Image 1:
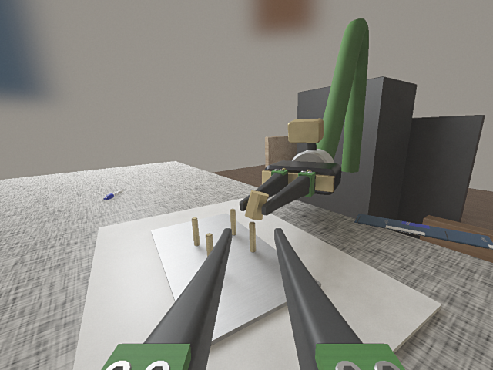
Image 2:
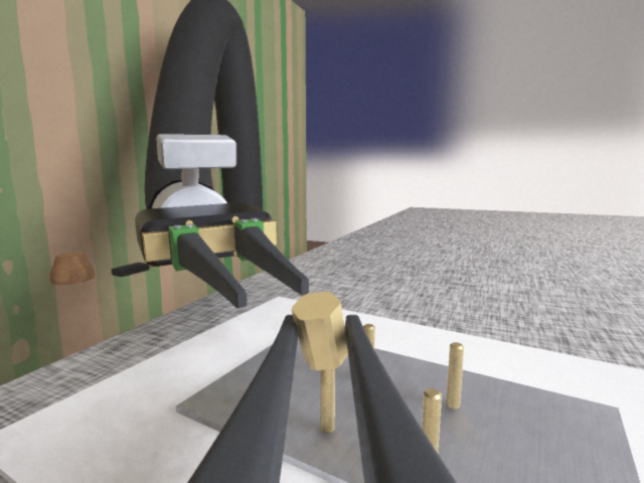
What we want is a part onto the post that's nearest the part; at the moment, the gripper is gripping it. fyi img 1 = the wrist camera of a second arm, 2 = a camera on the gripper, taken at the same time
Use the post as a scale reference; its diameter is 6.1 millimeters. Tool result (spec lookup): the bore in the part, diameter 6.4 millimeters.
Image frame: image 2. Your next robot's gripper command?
Swing the part's back end 10° to the right and 15° away from the viewer, pivoting on its leading end. Move the part 2.1 mm away from the viewer. Then slide it straight on.
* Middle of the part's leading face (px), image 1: (253, 217)
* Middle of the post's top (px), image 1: (252, 222)
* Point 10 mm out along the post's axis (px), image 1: (251, 212)
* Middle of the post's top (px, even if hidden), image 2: (327, 362)
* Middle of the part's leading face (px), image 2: (326, 354)
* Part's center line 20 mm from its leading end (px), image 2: (317, 312)
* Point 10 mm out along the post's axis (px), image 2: (327, 338)
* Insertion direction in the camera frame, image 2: [0.00, 0.98, 0.19]
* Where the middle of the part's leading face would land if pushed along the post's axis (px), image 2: (326, 365)
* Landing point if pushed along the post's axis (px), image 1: (253, 221)
